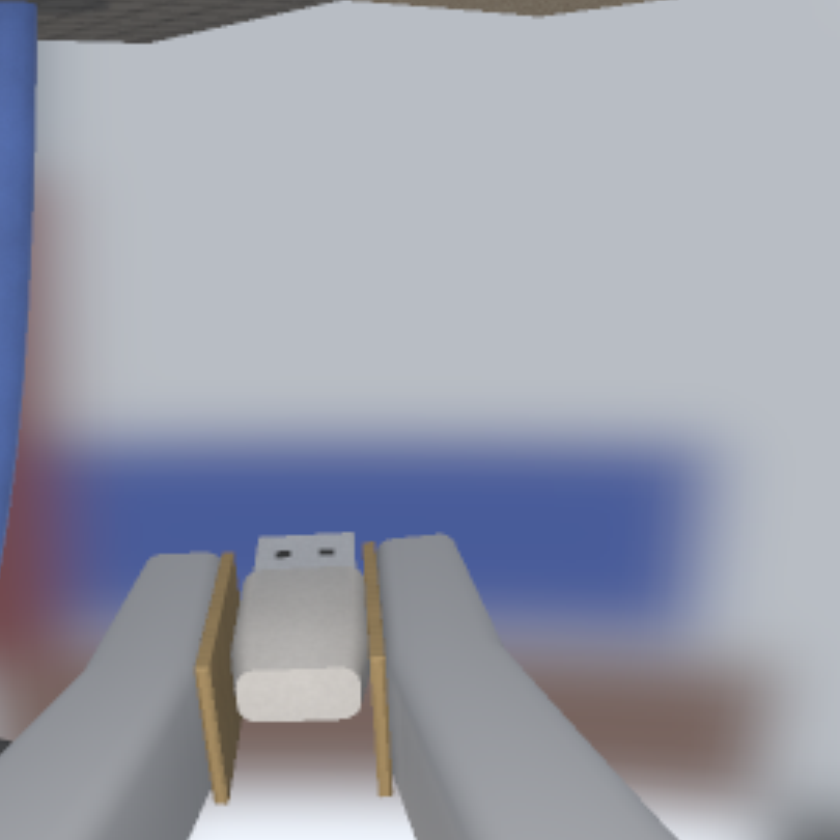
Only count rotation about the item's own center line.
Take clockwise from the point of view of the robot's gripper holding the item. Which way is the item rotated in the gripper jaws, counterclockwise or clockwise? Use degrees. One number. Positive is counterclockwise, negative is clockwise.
-1
